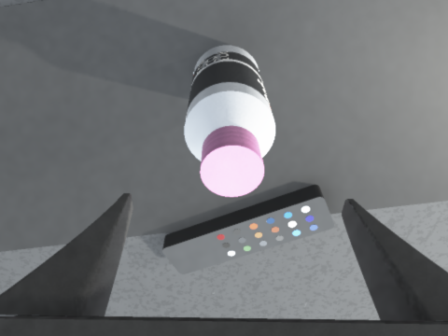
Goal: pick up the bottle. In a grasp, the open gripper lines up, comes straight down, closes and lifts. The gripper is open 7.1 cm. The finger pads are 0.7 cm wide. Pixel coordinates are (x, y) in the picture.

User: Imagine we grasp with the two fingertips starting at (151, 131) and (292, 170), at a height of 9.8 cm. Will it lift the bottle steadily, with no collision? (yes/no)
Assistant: yes
